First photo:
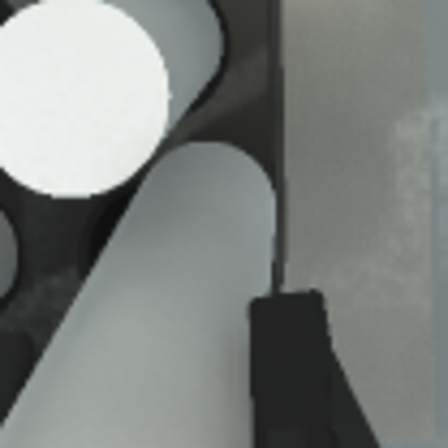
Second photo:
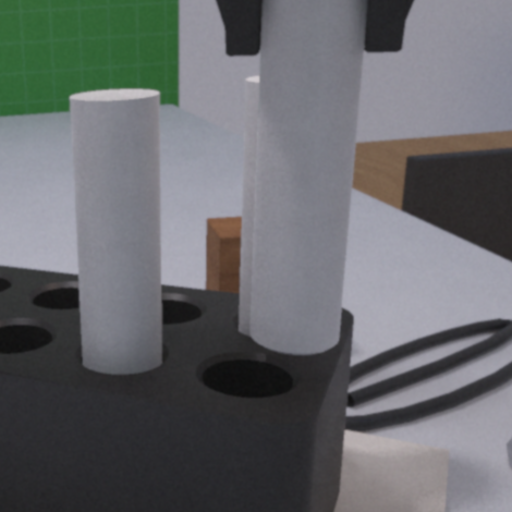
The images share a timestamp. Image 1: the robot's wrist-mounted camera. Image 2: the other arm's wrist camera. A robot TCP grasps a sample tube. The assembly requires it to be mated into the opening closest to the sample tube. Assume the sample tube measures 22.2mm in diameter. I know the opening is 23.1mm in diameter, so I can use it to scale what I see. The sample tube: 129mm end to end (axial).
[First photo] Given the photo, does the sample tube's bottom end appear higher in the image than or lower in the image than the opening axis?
higher
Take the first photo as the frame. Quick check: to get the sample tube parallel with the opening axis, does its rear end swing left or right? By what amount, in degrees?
0.6° left
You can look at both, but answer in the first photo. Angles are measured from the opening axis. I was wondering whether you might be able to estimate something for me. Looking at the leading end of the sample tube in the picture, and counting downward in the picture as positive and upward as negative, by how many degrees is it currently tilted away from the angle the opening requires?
-1.7°
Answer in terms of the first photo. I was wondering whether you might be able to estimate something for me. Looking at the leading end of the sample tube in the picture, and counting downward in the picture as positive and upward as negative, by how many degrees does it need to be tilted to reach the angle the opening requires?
+1.7°
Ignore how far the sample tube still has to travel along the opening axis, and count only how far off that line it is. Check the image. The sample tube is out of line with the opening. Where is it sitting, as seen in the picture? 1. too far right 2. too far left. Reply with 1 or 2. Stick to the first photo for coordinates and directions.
1
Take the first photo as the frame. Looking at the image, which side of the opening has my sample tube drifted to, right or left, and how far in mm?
Right, 9.3 mm
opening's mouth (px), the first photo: (155, 257)
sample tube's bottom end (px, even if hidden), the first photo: (207, 209)
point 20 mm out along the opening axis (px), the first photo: (138, 290)
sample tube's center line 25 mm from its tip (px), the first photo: (193, 252)
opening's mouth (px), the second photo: (247, 373)
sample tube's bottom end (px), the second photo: (293, 337)
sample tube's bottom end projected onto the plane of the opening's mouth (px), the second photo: (292, 364)
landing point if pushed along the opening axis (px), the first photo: (211, 199)
